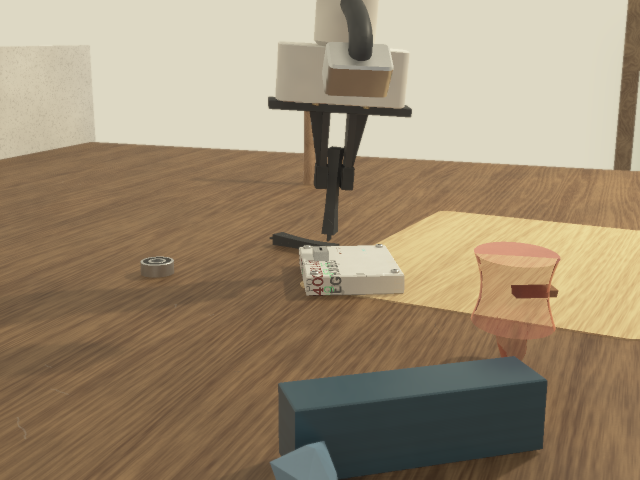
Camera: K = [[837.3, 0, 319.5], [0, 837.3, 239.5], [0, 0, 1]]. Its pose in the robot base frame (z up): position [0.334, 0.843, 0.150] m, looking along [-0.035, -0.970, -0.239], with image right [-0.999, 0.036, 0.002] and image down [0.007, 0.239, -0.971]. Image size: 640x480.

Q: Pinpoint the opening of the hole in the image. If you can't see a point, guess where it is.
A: (320, 249)
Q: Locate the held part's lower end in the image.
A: (329, 240)
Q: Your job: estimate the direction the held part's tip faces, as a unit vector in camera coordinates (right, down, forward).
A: [-0.07, 0.96, 0.28]
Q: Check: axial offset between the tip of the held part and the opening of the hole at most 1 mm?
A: No
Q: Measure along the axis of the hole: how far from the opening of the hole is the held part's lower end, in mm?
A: 3.7 mm
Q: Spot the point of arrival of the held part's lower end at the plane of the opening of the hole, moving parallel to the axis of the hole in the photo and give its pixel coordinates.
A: (329, 245)
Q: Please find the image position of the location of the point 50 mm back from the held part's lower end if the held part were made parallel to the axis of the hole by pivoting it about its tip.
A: (329, 170)
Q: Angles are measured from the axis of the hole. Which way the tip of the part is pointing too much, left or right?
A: It points too much to the left.
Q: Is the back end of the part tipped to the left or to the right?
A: right
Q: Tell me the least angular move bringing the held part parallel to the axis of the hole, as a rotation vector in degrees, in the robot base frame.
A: [3, 4, 0]
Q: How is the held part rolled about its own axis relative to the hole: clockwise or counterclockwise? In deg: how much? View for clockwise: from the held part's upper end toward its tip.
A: Unclear from this view: somewhere between 27 degrees clockwise and 14 degrees counterclockwise. I'd look again from closer, or from another side.
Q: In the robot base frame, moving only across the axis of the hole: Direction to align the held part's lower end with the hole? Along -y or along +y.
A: +y
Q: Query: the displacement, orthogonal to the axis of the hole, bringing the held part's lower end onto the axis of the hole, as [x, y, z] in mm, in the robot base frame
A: [6.3, 11.2, 0.0]
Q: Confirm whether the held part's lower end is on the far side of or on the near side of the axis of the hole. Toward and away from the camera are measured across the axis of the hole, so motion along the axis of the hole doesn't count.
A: Far side
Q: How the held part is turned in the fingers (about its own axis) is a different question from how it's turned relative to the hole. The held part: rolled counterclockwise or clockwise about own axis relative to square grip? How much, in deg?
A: Hard to tell from this view: somewhere between 41 degrees clockwise and 0 degrees. A closer look or another angle would help.
